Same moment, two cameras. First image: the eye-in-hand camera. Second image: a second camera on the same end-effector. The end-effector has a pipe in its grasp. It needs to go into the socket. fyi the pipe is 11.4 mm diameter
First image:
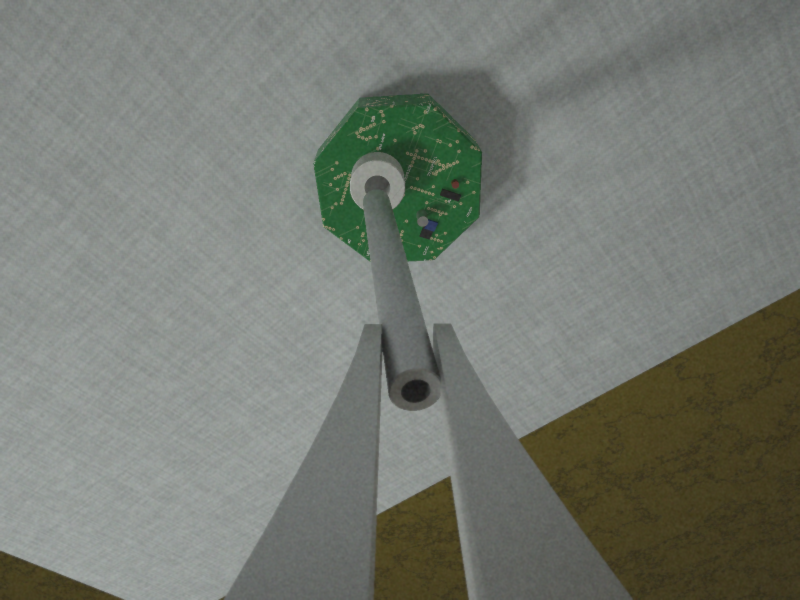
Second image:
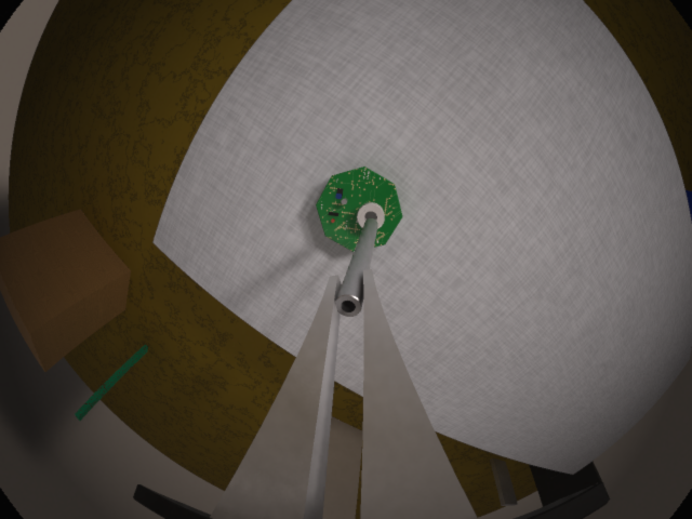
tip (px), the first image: (376, 202)
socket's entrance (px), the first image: (377, 187)
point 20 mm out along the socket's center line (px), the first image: (377, 205)
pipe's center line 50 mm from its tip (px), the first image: (386, 251)
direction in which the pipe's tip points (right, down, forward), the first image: [-0.11, -0.50, 0.86]
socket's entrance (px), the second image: (370, 217)
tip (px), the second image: (371, 224)
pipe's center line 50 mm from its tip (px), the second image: (365, 246)
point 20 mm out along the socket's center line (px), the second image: (370, 221)
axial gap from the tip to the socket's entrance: 22.5 mm
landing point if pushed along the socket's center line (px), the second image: (371, 219)
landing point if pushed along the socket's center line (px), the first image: (376, 183)

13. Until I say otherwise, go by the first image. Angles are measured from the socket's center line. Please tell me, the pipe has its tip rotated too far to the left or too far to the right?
Too far to the left.

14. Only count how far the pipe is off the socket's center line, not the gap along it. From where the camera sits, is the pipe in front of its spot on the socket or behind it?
in front

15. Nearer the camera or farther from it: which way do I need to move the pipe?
Farther from it.

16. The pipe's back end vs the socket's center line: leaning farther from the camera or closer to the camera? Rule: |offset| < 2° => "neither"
closer

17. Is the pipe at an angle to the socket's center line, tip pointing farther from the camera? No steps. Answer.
yes
